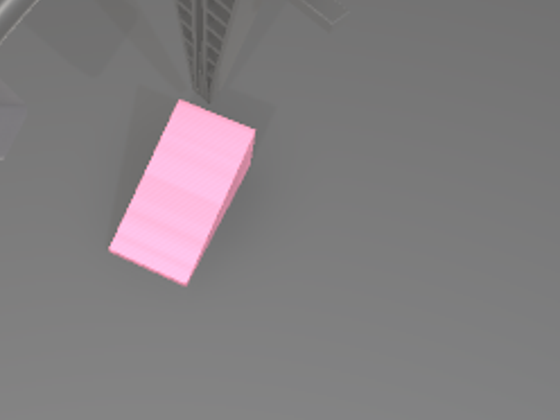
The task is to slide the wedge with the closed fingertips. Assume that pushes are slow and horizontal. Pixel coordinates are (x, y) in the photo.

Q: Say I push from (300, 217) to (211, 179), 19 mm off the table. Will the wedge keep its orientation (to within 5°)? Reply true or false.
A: true

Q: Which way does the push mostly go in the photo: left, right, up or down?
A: left
